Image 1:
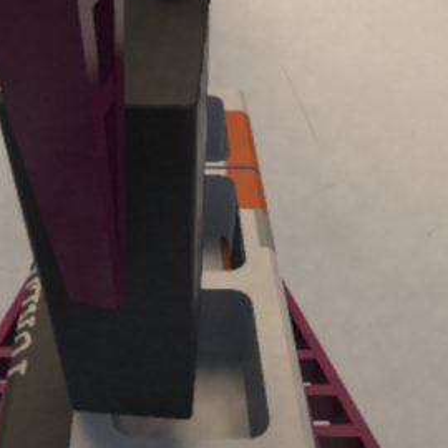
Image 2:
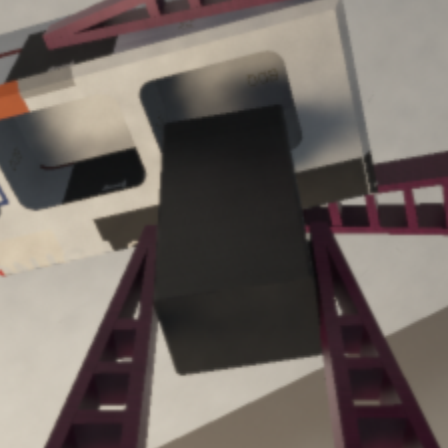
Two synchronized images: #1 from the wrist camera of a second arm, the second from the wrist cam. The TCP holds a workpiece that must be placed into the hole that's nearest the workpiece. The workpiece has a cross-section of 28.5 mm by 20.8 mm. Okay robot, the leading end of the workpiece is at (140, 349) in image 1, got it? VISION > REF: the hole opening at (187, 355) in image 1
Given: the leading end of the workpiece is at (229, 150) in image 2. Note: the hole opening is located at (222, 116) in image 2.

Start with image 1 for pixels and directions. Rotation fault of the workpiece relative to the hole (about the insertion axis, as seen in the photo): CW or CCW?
CW

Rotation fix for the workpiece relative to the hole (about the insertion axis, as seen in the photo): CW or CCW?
CCW

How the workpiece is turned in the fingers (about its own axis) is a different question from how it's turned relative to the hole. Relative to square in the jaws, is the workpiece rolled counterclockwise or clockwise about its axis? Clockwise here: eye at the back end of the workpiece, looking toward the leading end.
Counterclockwise

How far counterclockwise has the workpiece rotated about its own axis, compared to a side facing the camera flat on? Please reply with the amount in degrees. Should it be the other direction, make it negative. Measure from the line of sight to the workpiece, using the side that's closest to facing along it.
-11

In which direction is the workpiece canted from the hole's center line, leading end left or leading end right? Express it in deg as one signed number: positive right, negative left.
2

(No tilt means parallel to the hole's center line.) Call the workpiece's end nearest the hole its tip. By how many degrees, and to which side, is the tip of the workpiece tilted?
2° to the right

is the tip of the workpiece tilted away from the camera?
yes

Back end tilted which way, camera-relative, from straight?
Toward the camera.

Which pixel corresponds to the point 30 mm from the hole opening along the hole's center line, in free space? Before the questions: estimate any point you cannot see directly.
(196, 230)

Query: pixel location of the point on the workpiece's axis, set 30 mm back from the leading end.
(129, 226)

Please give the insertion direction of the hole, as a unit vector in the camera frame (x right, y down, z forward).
[0.01, 0.70, 0.72]

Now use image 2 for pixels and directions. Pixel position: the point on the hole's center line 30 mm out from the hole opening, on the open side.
(221, 189)

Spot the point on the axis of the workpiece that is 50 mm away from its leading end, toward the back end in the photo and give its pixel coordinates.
(239, 296)

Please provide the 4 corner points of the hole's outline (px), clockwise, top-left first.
(133, 84), (280, 46), (305, 147), (170, 179)

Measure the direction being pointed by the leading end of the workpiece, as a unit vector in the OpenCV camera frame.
[-0.05, -0.64, 0.77]

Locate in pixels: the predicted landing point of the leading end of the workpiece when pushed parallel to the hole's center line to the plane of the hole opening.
(229, 148)

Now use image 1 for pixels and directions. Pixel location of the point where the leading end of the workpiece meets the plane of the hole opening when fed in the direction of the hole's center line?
(140, 352)

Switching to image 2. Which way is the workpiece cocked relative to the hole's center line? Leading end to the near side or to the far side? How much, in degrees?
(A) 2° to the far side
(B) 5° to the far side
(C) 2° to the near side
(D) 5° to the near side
C

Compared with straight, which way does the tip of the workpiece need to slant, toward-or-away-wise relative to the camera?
Away from the camera

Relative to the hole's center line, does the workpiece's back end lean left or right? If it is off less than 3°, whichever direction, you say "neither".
neither

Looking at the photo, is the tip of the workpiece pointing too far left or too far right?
It's pointing too far left.
